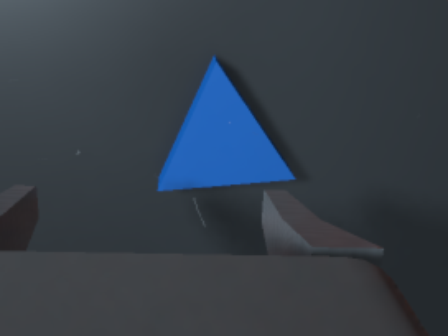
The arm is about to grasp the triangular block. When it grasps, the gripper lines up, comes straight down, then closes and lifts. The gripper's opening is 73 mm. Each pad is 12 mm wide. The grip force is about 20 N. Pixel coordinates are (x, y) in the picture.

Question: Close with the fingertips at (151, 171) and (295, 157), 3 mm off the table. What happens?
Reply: It's held firmly, and lifts cleanly.
